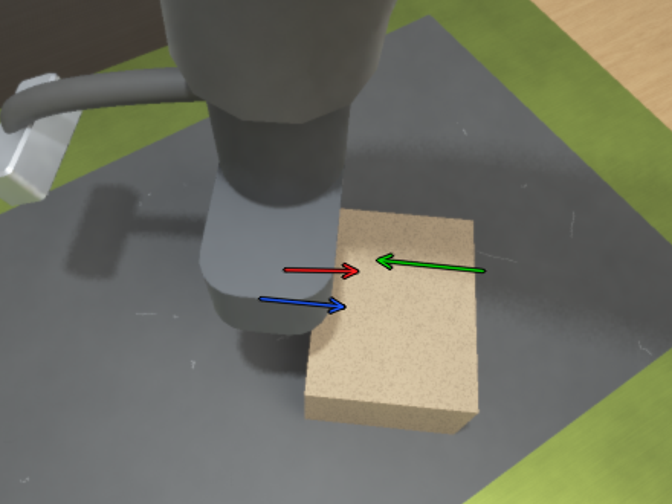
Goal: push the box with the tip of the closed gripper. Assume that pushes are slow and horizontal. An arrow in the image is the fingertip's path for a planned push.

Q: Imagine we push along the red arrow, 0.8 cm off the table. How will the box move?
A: It slides, and turns clockwise by about 15° (seen from above).
